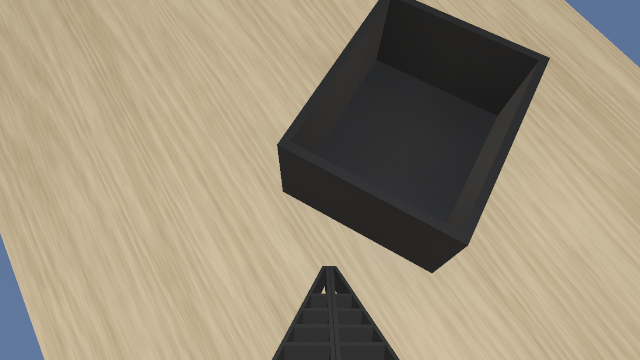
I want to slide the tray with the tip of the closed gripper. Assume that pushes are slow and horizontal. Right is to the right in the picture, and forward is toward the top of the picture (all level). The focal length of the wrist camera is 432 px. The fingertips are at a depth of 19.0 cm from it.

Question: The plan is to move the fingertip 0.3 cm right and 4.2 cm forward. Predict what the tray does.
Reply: It slides, and turns clockwise by about 10° (seen from above).

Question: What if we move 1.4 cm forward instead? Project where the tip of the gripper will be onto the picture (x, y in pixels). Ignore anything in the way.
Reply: (328, 245)

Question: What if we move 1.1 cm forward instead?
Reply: (329, 250)

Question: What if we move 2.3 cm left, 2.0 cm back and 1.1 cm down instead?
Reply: (276, 325)

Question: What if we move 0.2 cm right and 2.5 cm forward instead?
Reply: (333, 221)

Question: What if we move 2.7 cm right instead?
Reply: (389, 276)
